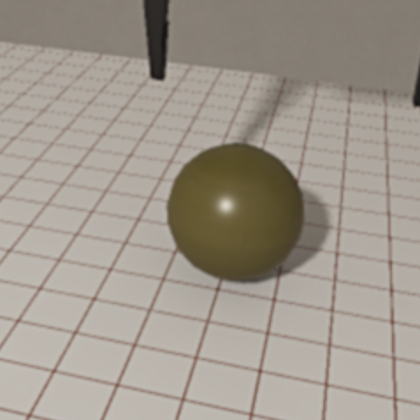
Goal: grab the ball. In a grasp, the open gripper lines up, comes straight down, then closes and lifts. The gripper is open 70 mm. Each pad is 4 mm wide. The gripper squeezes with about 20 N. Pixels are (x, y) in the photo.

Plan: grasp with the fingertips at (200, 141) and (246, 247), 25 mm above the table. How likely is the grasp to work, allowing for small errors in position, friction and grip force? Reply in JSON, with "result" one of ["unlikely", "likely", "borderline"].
{"result": "borderline"}
